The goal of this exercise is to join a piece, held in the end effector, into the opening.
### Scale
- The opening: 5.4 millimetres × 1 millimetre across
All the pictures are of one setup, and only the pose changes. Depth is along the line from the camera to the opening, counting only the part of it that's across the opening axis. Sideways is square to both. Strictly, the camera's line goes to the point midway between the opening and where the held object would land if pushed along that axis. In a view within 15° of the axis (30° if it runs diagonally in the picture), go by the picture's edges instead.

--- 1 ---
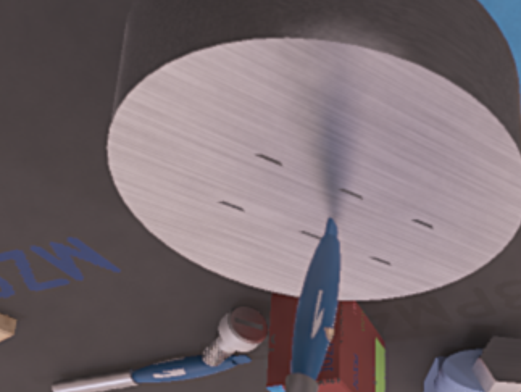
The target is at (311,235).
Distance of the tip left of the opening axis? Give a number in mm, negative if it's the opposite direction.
-4.2

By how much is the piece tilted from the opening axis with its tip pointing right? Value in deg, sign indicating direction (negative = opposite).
7

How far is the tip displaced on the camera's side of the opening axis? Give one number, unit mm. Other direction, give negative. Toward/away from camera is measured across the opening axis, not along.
5.2

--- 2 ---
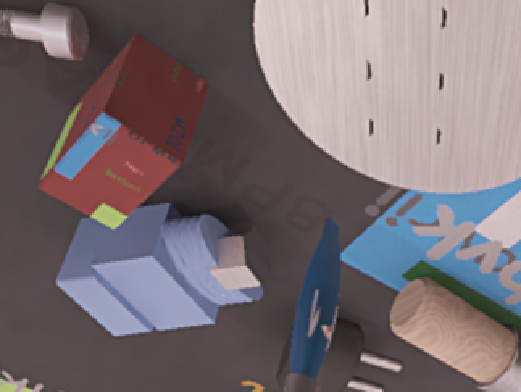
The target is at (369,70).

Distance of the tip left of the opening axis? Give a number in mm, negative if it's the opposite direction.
0.9

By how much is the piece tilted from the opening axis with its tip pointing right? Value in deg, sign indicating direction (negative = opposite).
0

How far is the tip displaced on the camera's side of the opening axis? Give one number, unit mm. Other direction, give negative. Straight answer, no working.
0.8

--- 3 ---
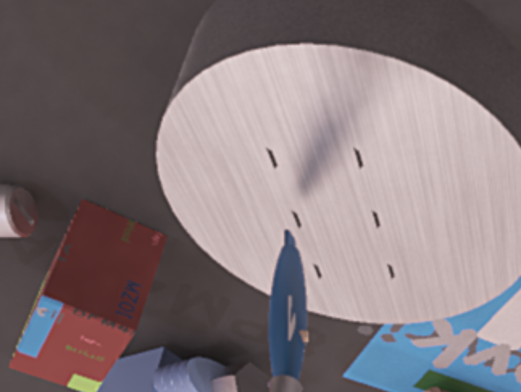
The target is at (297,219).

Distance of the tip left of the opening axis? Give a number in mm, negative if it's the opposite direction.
0.4

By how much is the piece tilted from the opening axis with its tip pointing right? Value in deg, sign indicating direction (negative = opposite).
-7

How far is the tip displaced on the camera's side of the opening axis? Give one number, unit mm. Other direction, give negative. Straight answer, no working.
1.2

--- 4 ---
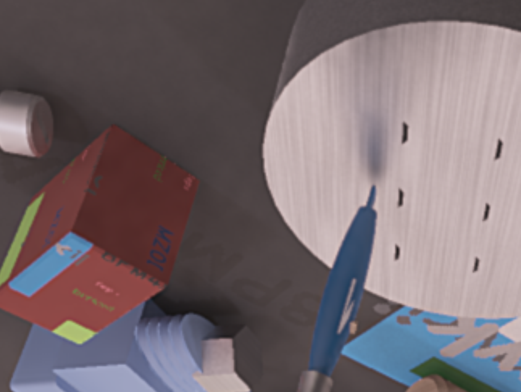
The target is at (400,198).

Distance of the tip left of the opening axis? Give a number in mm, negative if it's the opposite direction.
4.7

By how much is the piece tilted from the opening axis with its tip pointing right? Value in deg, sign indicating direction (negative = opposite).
7

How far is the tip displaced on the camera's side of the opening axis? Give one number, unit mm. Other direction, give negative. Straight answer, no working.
1.4

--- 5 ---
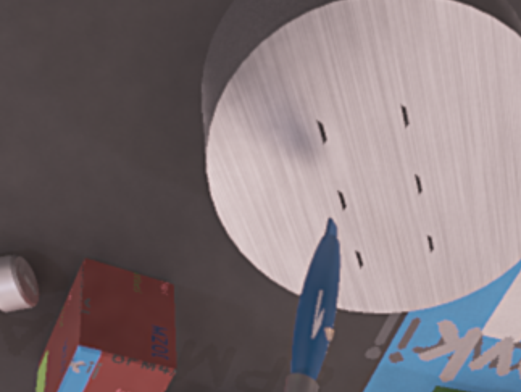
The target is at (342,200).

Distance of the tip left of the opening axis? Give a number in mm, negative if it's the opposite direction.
2.5

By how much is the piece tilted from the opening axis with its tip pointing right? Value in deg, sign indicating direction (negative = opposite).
17

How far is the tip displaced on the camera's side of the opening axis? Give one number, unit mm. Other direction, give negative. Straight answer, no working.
2.9

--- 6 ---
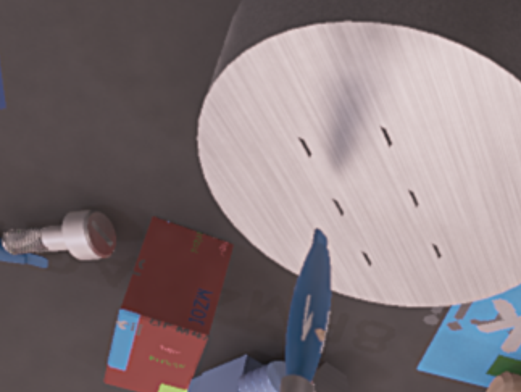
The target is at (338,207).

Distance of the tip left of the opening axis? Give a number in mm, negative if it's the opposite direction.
2.0

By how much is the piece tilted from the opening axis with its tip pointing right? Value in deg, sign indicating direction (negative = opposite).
-2

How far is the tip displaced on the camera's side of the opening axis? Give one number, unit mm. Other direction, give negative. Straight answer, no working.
1.3

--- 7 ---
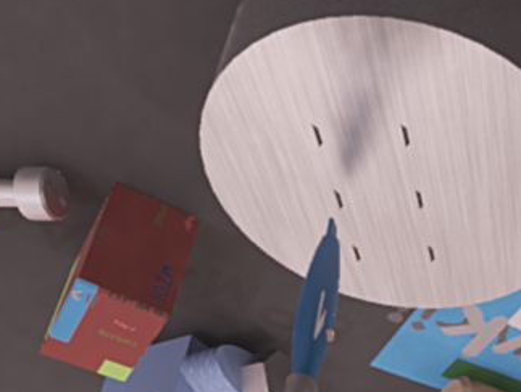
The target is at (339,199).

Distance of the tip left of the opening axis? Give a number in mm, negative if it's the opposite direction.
0.0

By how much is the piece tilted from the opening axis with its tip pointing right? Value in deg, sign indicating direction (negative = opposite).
0

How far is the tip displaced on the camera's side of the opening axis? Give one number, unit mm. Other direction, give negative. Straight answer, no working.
0.0

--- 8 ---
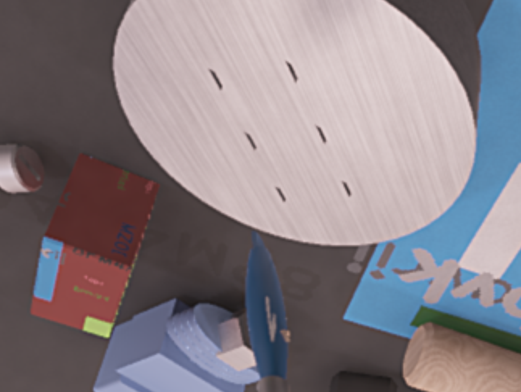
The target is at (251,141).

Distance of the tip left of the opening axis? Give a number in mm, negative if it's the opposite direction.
-5.9

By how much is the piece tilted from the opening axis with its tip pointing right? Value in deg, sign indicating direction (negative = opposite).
-13

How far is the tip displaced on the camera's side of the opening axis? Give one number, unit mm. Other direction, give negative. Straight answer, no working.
7.7
